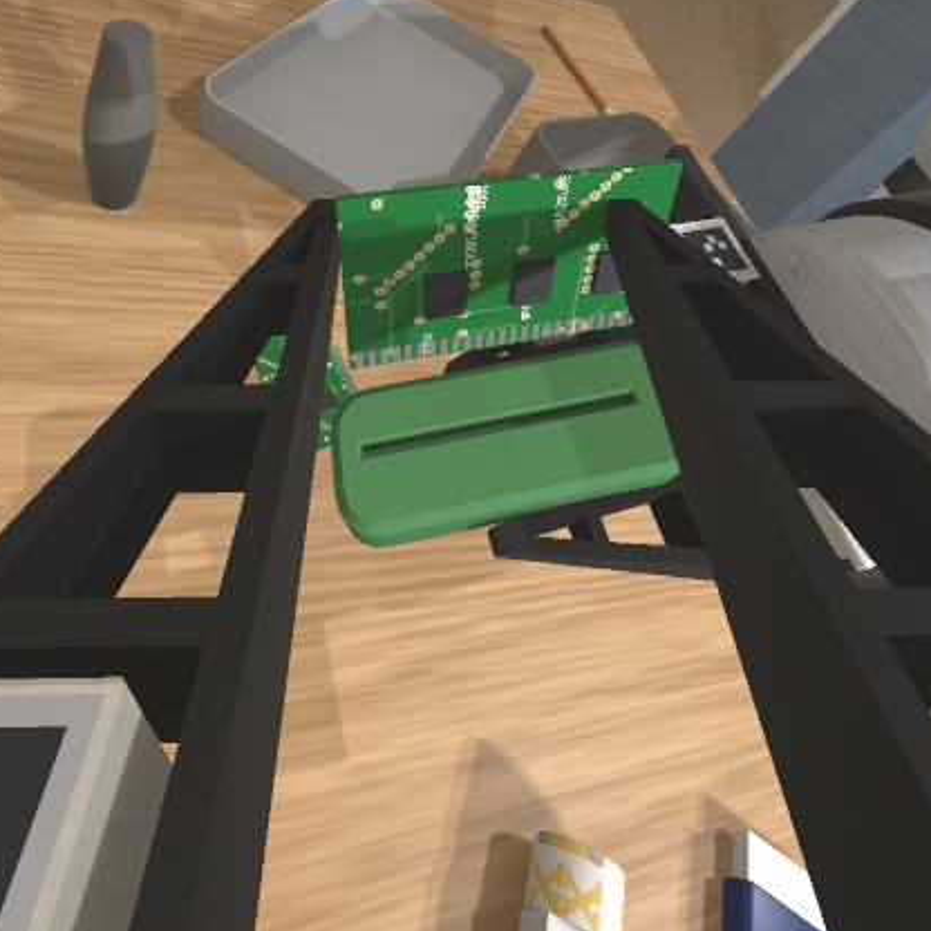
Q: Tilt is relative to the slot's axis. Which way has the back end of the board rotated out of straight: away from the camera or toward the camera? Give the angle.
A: Away from the camera, 19°

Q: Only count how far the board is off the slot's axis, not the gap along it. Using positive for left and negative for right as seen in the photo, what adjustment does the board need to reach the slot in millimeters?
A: -4 mm

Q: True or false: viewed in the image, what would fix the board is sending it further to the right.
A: True

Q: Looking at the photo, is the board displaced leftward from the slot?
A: Yes

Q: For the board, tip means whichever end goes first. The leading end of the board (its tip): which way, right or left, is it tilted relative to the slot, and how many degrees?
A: Right, 5°

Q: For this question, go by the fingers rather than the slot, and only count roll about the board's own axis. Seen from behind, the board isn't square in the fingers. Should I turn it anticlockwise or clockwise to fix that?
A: clockwise

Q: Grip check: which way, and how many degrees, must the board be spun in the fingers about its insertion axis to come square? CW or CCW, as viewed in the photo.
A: CW 11°

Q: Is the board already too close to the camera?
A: No
